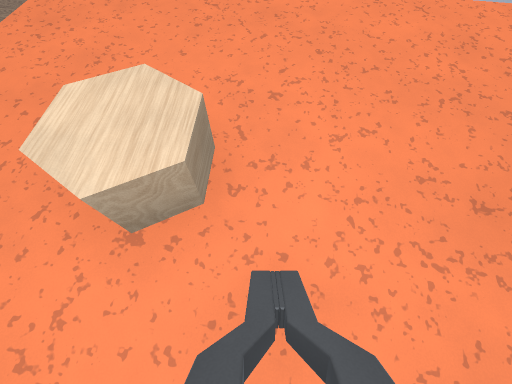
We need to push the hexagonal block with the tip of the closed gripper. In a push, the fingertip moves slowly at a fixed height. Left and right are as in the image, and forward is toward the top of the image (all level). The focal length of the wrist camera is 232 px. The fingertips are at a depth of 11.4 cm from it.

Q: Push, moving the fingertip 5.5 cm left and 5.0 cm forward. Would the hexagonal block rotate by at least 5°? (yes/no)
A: no

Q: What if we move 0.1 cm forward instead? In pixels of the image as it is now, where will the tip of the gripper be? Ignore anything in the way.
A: (274, 276)

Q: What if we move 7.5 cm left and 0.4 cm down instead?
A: (124, 280)

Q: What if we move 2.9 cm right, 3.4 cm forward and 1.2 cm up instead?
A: (331, 206)

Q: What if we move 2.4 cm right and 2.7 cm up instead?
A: (342, 270)
